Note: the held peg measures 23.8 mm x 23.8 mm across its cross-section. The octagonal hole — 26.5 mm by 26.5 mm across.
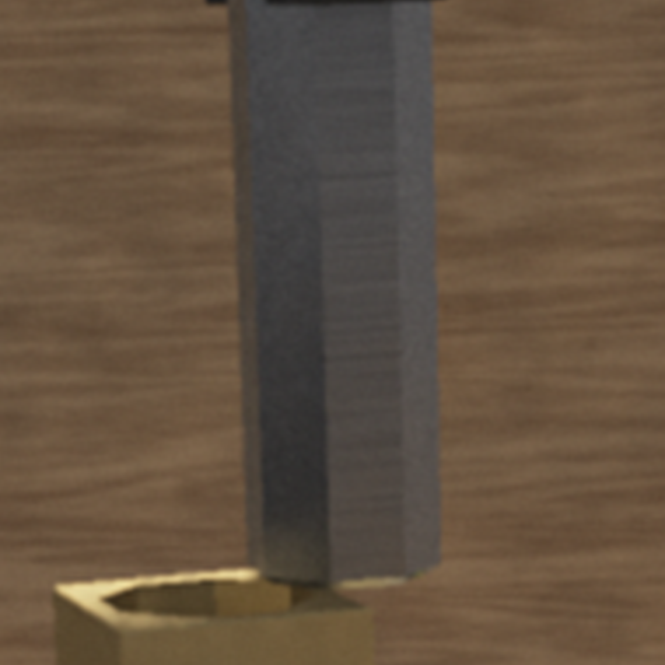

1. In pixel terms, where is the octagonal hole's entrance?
[207, 596]
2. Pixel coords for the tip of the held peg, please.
[343, 571]
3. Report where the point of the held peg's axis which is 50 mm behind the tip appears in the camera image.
[333, 190]
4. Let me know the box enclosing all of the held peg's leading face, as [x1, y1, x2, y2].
[259, 554, 428, 588]
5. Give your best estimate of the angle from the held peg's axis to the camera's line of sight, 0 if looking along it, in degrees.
78.1°
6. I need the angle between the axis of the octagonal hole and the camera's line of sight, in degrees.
79.4°
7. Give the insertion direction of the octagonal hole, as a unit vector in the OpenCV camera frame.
[0.05, 0.98, 0.20]
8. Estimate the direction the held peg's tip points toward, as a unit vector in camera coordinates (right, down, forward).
[0.06, 0.97, 0.22]
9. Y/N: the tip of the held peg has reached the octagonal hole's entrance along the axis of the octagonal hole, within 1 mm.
Yes
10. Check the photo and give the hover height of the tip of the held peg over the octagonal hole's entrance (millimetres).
0.5 mm
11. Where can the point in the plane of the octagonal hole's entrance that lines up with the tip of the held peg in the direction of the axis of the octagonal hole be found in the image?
[343, 575]
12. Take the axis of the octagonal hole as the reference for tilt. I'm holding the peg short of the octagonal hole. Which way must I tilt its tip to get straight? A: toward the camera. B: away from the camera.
A
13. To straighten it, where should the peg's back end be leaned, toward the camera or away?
It should be leaned away from the camera.
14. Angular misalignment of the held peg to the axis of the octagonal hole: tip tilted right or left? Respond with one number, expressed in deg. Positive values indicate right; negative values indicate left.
0.6
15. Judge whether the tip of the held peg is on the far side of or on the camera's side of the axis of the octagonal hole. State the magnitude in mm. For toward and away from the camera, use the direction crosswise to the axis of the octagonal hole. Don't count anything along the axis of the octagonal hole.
Hard to tell from this view: probably between 4.0 mm to the far side and 15.0 mm to the far side. I'd look again from closer, or from another side.
